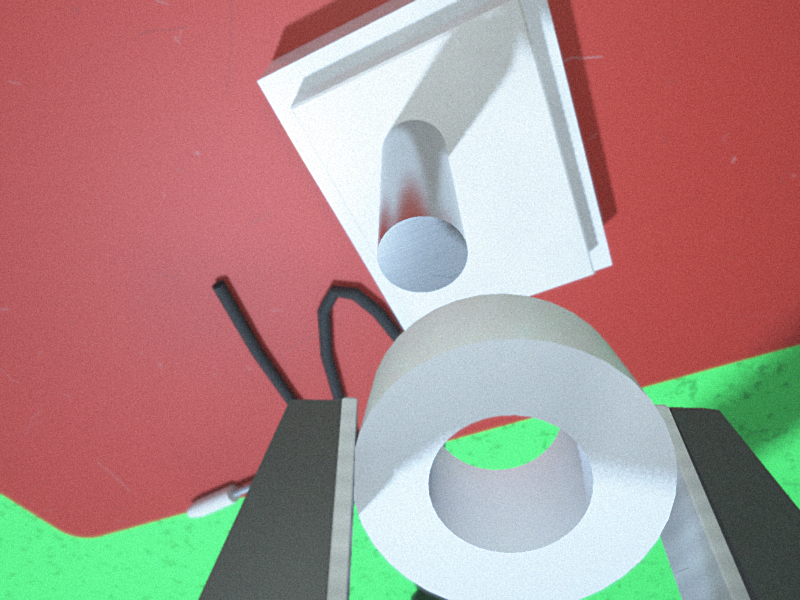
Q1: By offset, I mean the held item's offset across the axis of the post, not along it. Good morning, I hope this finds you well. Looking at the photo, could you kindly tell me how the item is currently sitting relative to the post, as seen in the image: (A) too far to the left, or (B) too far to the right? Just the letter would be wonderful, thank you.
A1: B

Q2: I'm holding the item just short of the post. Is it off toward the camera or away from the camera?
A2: It's off away from the camera.

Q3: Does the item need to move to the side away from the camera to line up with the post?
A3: No

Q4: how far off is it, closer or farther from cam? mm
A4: farther, 5 mm

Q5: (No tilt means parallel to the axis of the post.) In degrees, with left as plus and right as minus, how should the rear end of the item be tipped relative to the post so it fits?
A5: -1.8°

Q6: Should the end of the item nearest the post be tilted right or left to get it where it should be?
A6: left

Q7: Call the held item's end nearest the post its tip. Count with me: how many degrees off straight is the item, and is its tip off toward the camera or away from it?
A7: 20.4 degrees, away from the camera.

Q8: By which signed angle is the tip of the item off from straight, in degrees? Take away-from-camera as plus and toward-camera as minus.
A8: +20.4°

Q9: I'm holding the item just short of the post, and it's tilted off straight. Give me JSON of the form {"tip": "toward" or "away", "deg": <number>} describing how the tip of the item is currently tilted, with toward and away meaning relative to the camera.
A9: {"tip": "away", "deg": 20.4}
